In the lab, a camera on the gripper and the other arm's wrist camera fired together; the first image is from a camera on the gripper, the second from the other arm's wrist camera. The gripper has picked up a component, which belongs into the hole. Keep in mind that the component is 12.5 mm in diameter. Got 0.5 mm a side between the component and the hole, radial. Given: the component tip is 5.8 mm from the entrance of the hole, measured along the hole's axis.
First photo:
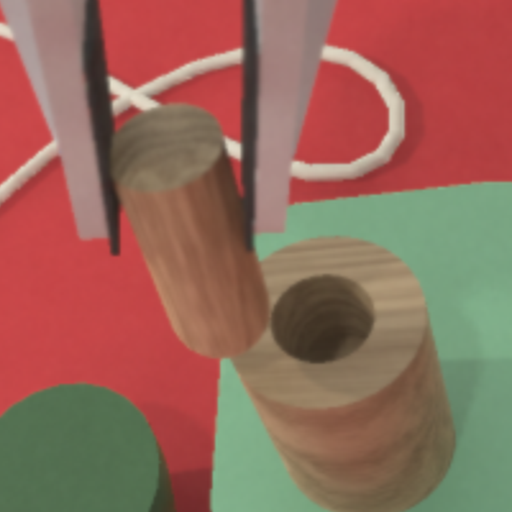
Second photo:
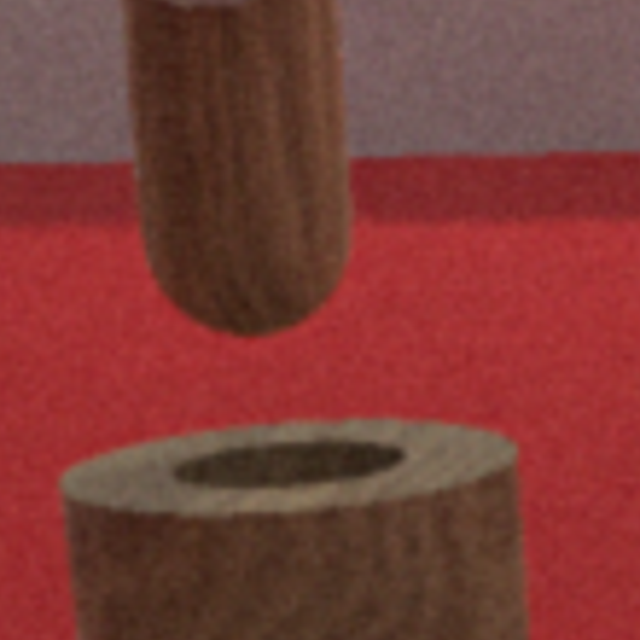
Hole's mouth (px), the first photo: (321, 317)
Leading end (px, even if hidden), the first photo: (228, 335)
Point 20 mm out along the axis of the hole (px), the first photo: (288, 227)
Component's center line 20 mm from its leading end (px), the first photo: (195, 237)
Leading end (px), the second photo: (254, 333)
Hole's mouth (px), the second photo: (289, 463)
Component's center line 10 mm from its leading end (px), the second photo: (241, 165)
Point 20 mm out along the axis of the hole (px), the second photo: (258, 105)
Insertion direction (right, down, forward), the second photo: [0.05, 0.95, 0.32]
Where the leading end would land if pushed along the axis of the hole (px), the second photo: (263, 428)
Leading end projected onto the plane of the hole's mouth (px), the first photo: (240, 357)
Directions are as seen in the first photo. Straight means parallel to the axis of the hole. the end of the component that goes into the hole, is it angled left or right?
left
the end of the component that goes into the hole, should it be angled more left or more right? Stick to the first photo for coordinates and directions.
right
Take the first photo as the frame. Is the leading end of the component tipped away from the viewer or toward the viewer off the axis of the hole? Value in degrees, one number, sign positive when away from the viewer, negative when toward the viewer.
-1
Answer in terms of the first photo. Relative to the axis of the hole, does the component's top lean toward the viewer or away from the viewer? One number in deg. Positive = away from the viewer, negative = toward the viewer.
+1
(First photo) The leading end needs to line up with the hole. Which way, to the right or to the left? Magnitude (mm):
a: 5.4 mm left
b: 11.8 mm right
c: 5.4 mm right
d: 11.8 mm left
b
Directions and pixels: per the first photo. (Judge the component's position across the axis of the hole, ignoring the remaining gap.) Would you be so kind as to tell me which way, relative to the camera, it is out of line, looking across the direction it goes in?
Toward the camera
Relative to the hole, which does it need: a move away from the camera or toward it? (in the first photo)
away
